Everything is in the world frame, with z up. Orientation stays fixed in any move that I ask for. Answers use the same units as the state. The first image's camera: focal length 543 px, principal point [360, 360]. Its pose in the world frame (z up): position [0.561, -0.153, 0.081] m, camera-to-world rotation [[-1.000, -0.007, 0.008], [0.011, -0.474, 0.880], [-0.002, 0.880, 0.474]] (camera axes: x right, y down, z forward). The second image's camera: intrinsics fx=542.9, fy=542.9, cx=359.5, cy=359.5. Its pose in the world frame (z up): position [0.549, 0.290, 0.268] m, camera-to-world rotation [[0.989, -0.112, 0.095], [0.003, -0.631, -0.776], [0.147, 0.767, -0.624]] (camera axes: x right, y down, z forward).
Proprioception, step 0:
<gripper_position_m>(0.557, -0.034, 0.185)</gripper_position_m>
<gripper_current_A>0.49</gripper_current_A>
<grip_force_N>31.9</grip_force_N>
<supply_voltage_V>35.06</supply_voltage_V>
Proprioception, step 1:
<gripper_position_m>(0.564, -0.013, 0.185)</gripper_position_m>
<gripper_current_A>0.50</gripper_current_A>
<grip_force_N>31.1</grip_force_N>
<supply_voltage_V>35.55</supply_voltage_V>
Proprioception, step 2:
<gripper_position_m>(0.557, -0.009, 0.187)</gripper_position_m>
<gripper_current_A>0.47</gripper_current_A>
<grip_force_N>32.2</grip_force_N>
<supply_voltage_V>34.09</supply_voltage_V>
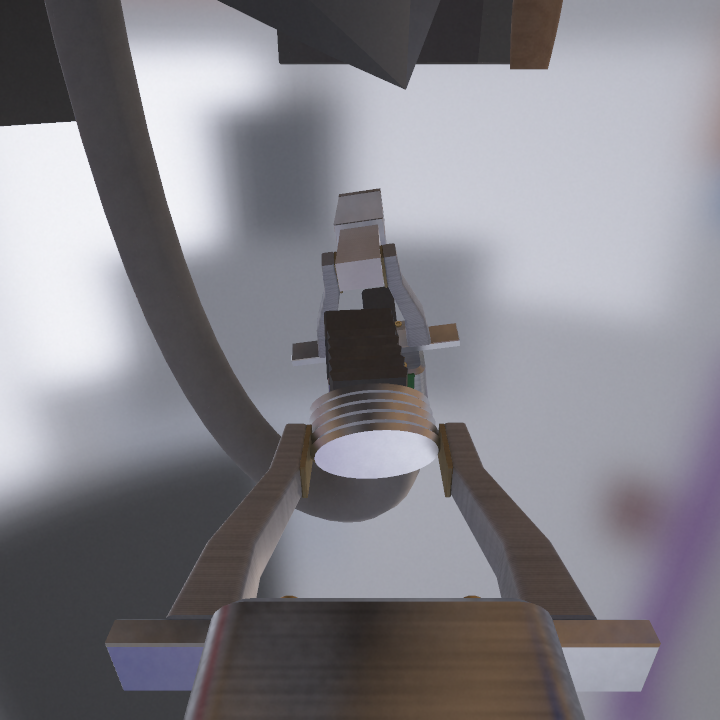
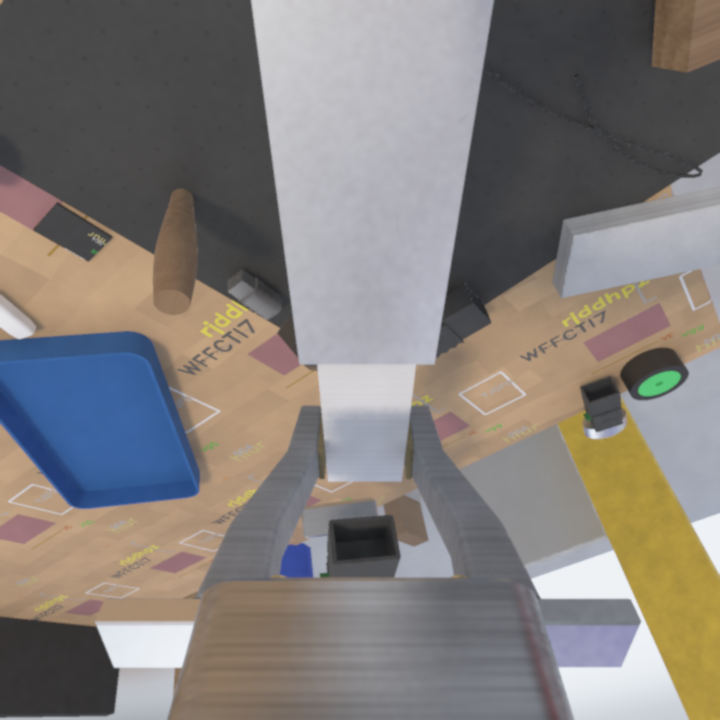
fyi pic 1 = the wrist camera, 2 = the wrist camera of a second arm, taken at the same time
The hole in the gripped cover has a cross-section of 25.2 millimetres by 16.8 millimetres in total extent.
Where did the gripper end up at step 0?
(0.557, -0.034, 0.185)
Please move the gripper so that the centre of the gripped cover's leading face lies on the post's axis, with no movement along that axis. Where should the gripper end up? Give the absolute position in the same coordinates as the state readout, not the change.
(0.557, -0.009, 0.186)
